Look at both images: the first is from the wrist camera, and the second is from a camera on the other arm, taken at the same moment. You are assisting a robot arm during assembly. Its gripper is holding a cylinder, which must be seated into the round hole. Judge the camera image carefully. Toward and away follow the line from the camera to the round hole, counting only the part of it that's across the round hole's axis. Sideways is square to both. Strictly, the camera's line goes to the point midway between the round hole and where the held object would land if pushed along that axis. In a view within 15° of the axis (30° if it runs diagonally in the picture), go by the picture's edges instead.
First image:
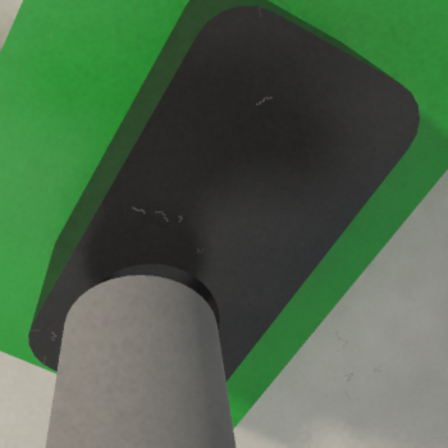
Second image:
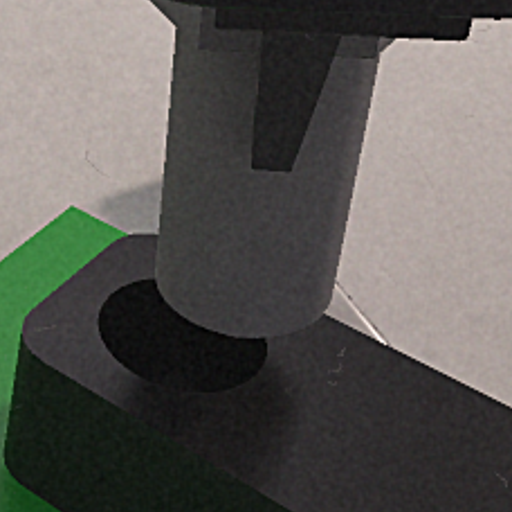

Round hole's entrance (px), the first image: (151, 321)
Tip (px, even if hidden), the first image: (140, 325)
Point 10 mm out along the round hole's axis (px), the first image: (151, 355)
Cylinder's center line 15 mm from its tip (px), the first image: (140, 394)
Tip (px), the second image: (241, 288)
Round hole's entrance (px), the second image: (181, 332)
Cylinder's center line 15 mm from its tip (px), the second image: (250, 218)
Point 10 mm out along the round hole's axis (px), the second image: (192, 289)
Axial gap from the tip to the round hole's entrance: 10.5 mm
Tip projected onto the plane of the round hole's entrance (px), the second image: (228, 333)
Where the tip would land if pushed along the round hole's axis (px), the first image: (141, 290)
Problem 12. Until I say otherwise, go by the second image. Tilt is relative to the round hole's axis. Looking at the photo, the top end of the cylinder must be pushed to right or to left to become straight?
right
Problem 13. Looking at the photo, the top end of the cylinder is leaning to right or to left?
left
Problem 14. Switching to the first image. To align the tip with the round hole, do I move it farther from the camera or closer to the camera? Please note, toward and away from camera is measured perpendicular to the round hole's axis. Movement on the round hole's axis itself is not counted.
Farther
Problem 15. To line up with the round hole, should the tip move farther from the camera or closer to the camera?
Farther
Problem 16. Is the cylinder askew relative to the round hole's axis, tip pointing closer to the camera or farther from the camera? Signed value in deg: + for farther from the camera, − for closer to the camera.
-6
